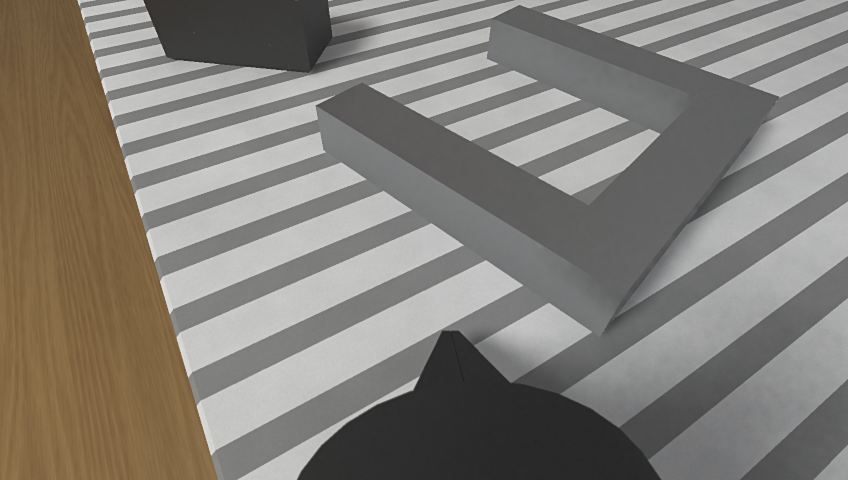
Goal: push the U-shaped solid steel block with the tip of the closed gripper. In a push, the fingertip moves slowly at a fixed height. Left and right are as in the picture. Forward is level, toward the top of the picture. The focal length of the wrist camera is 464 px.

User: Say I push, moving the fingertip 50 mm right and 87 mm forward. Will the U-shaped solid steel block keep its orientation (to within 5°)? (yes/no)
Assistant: yes
